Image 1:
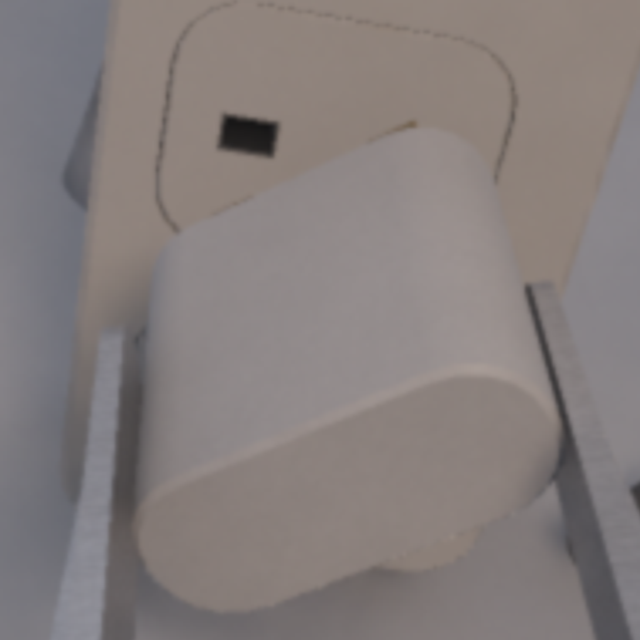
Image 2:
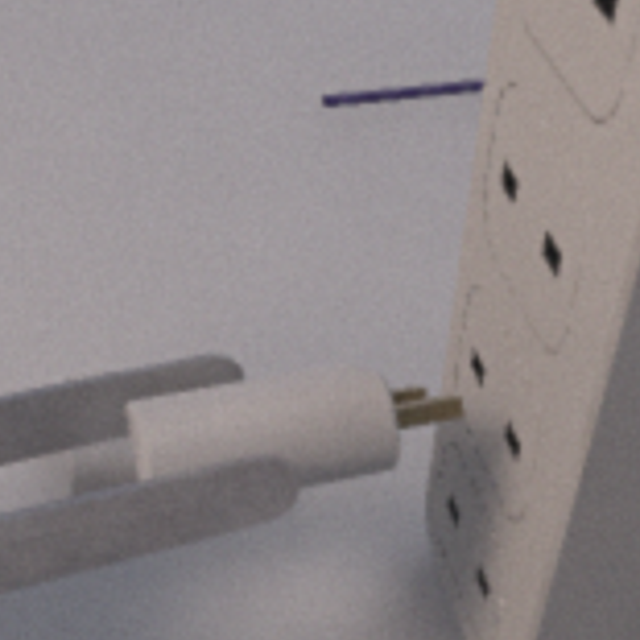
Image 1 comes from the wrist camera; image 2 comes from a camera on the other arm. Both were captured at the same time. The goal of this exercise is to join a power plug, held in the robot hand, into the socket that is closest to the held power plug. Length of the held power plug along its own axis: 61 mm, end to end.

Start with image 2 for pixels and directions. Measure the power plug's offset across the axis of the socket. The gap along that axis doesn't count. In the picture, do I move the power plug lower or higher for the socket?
Move it lower in the picture.
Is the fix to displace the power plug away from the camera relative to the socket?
No
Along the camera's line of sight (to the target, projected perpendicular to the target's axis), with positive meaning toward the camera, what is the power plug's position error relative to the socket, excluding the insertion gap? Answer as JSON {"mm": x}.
{"mm": -1}
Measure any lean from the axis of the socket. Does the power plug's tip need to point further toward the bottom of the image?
Yes
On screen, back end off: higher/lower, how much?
Lower, 3°
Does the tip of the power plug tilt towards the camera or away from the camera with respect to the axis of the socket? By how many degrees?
Away, 1 deg
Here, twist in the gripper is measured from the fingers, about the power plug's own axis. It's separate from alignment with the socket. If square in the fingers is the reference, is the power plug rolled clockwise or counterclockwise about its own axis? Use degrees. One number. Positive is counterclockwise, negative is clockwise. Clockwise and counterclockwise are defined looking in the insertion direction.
21
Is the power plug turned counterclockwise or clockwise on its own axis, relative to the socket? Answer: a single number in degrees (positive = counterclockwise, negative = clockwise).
37
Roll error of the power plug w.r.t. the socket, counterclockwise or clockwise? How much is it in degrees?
Counterclockwise, 37 deg
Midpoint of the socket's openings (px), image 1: (331, 149)
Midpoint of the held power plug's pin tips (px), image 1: (316, 179)
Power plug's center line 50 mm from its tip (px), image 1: (338, 429)
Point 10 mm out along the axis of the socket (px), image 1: (332, 185)
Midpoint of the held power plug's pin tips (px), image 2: (440, 399)
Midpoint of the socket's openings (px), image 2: (494, 403)
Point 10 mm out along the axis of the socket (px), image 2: (448, 409)
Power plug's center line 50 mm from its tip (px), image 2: (195, 447)
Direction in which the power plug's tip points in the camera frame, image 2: [0.95, -0.19, 0.25]
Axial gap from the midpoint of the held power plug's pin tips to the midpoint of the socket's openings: 11 mm
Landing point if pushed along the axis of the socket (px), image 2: (491, 393)
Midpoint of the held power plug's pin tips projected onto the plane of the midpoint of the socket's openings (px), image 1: (316, 140)
